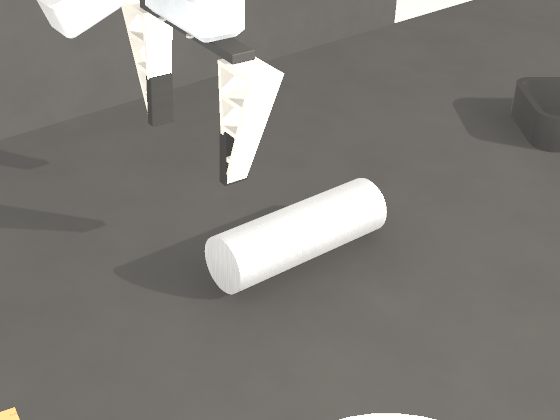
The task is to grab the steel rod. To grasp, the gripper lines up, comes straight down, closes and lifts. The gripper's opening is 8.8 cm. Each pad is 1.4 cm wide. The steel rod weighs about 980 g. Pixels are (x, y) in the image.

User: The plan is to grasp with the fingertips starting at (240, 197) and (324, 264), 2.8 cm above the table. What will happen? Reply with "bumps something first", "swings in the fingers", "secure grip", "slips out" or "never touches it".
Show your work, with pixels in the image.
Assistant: Way in: clear.
The fingers overlap it by 0.8 cm from their tips.
They meet a corner or a slope.
That's too steep for friction to hold.
Answer: slips out
